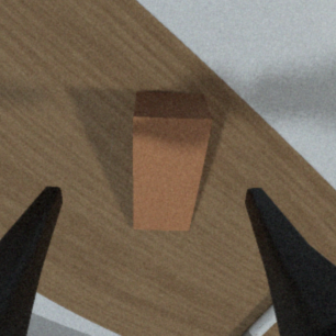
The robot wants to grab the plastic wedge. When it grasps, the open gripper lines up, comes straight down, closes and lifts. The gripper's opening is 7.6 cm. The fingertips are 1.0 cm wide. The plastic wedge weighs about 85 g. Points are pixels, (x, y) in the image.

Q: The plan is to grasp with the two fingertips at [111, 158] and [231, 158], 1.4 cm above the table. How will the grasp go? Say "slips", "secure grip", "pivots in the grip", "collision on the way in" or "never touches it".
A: secure grip
